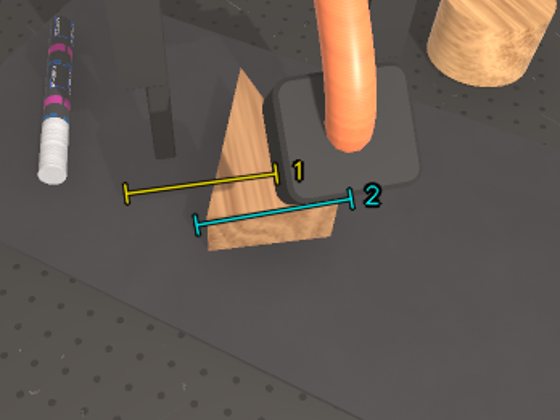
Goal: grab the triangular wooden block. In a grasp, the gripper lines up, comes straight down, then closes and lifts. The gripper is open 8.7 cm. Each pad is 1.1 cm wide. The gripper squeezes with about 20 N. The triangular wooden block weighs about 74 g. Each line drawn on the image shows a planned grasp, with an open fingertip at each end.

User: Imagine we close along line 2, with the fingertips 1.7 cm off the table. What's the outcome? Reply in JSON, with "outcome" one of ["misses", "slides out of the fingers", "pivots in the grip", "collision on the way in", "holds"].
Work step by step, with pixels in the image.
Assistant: Open fingertips: (196, 225) and (351, 198)
Way in: clear.
The fingers overlap it by 1.5 cm from their tips.
Width at the pads: 6.6 cm
Once gripped, the pads press on it about 15° from head-on.
Weight: about 74 g
Center of mass: (260, 175), 2.9 cm horizontally from the middle of where it's gripped
The pads can hold that.
Answer: {"outcome": "holds"}
